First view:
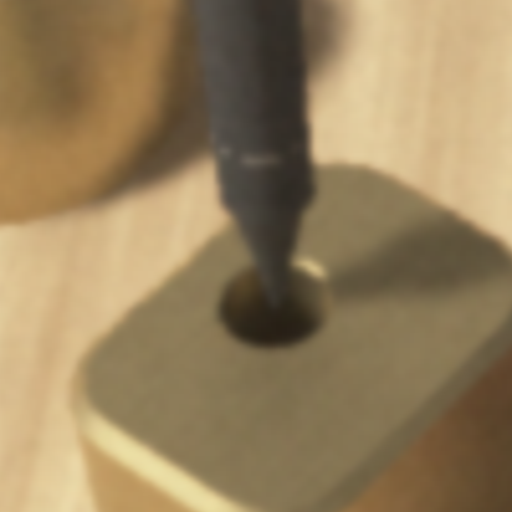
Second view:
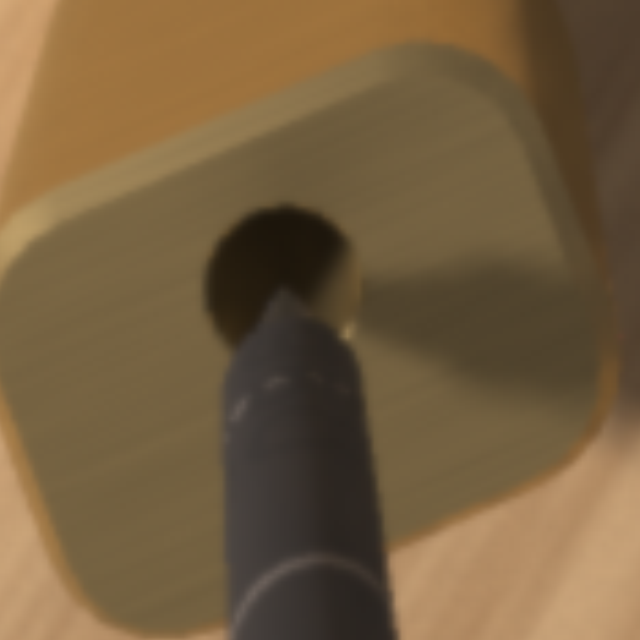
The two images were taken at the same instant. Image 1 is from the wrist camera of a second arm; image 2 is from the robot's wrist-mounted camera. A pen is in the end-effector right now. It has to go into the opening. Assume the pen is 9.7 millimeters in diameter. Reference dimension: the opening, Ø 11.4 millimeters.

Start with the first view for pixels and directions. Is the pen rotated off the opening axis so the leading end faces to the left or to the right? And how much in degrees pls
2° left
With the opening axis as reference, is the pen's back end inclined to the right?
Yes
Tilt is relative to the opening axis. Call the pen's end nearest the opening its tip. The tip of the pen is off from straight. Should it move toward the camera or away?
away
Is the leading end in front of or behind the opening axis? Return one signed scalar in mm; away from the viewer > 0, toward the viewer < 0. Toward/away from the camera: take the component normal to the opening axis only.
-0.3
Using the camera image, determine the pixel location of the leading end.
(277, 304)
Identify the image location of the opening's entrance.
(275, 303)
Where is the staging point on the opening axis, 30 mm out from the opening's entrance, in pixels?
(245, 101)
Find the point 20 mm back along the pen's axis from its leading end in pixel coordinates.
(263, 155)
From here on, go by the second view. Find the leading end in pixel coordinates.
(284, 294)
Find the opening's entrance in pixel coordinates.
(283, 287)
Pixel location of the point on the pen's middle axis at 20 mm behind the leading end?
(295, 429)
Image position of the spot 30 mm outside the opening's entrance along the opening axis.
(263, 552)
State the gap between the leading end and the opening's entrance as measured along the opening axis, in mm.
0.2
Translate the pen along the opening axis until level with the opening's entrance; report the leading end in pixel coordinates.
(284, 292)
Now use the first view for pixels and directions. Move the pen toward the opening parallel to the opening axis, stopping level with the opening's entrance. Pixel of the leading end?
(277, 305)
